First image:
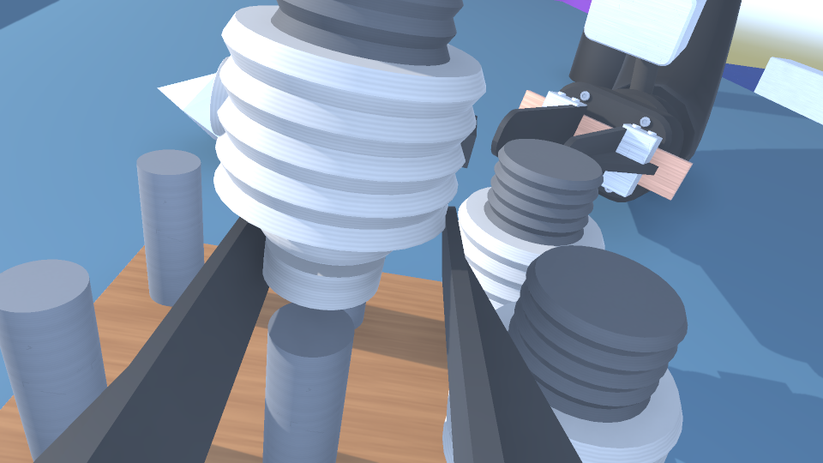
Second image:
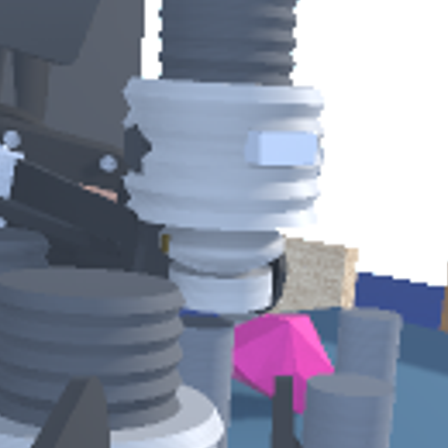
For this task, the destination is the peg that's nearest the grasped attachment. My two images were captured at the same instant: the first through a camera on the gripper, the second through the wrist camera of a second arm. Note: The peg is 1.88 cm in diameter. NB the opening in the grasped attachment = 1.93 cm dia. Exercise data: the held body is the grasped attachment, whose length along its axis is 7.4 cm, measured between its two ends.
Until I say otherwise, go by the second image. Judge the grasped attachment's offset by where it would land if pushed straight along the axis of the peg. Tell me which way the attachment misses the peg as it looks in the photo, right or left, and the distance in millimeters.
Right, 4.9 millimeters
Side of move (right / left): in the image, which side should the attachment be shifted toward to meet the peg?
Left
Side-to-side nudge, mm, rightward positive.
-4.9 mm
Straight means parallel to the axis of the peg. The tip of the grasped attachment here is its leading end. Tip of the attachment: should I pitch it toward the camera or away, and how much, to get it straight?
Toward, 3°
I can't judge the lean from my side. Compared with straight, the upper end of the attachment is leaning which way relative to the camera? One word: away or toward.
toward
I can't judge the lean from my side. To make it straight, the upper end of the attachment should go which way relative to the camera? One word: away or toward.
away
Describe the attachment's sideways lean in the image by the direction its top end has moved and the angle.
Left, 2°
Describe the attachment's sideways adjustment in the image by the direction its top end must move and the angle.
Right, 2°
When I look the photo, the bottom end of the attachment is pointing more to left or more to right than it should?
right
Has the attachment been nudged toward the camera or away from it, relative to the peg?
Toward it
